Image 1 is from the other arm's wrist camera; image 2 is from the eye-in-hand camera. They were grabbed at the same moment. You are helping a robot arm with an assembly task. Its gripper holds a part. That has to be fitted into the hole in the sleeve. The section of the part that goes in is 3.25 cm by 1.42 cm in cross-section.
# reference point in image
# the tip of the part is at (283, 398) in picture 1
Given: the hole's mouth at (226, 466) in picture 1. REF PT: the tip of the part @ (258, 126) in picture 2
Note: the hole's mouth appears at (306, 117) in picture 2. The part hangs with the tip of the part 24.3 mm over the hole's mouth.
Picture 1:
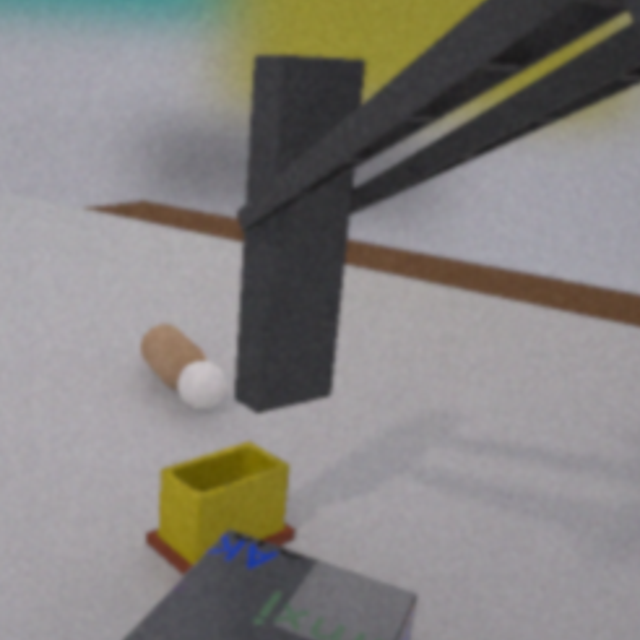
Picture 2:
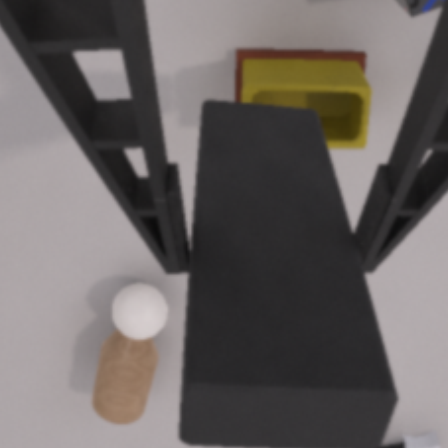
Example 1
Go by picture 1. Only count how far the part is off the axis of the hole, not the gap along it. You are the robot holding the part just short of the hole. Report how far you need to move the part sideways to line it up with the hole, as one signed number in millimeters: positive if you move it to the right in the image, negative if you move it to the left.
-17.2 mm

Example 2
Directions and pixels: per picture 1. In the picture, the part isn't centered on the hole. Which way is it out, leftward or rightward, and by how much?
Rightward, 17.2 mm

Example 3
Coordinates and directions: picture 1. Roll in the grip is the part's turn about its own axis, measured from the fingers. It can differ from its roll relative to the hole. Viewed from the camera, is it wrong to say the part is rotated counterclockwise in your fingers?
Yes

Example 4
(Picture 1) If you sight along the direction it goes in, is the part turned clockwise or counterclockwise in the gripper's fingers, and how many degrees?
Clockwise, 6 degrees

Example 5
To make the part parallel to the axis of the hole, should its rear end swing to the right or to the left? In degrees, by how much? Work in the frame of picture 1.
0 degrees

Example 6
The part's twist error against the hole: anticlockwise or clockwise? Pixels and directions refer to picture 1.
The twist error is clockwise.

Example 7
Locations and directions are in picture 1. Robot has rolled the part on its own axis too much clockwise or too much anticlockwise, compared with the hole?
clockwise

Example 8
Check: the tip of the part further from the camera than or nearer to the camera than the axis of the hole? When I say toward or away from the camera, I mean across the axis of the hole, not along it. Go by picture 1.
Further

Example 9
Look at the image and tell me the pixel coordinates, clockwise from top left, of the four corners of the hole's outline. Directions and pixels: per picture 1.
(168, 469), (249, 444), (282, 463), (200, 492)

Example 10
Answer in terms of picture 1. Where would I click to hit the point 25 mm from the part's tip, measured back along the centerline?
(288, 327)

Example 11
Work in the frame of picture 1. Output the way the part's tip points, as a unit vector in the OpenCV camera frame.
[-0.04, 0.95, 0.32]

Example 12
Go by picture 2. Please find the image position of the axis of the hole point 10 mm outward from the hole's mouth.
(310, 130)

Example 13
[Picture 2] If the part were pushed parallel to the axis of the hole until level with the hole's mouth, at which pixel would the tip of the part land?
(255, 94)

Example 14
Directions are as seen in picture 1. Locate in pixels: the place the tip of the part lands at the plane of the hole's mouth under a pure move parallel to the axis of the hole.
(277, 463)

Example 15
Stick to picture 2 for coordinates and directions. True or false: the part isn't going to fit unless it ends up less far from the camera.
False

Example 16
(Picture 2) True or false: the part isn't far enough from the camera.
True
